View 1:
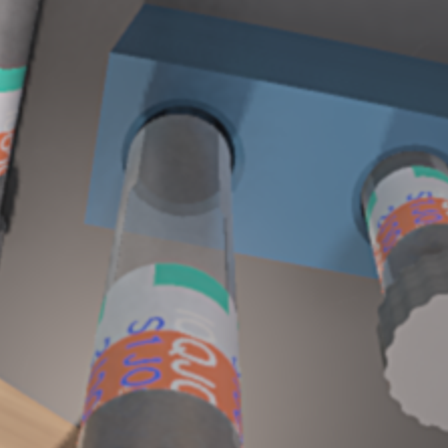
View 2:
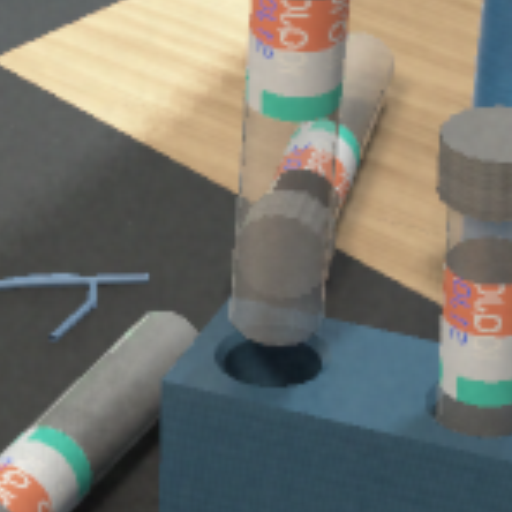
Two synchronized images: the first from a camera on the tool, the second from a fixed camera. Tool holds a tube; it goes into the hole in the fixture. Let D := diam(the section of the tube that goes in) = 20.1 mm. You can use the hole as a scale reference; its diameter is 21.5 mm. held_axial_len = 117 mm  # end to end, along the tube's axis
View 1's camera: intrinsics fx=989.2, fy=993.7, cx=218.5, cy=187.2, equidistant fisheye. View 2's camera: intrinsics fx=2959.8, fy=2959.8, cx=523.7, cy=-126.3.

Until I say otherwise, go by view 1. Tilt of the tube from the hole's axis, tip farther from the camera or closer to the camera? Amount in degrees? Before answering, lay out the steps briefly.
Tip at (179, 160)
50 mm back along its center line: (170, 294)
If it were straight, that would be at (150, 269)
The difference has a component of 20.5 px farther from the camera
At about 5.91 px/mm, that's 20.5 / 5.91 = 3.5 mm
Its rear end leans asin(3.5 / 50) = 4° that way, so its tip points closer to the camera
So: closer, 4°
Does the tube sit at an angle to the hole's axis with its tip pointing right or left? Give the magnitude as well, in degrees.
left, 4°
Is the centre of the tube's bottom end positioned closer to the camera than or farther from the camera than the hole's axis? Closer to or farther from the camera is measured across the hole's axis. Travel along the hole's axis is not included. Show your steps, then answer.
View 1: tip at (179, 160), hole at (182, 158)
View 2: tip at (276, 320), hole at (273, 355)
Let g be the gap along the axis, d the offset away from view 1's camera, and s the offset to the right in view 1
s ≈ -0.6 mm
In view 1 it looks 0.5 mm out along the axis: 0.34 g + 0.94 d = 0.5
In view 2 it looks 7.5 mm out along the axis: 0.85 g - 0.48 d - 0.23 s = 7.5
Solving: g = 7.4 mm, d = -2.2 mm
So: closer
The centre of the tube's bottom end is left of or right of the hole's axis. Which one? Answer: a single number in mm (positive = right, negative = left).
-0.6
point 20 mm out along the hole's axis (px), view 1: (174, 193)
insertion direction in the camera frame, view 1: [0.05, -0.35, 0.93]
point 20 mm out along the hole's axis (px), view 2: (275, 275)
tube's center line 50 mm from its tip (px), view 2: (290, 127)
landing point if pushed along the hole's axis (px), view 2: (275, 350)
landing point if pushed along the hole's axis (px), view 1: (182, 148)
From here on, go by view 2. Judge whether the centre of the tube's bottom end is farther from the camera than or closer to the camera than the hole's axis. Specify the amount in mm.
farther, 2.2 mm
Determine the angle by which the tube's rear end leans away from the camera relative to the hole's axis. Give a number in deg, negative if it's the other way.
-5
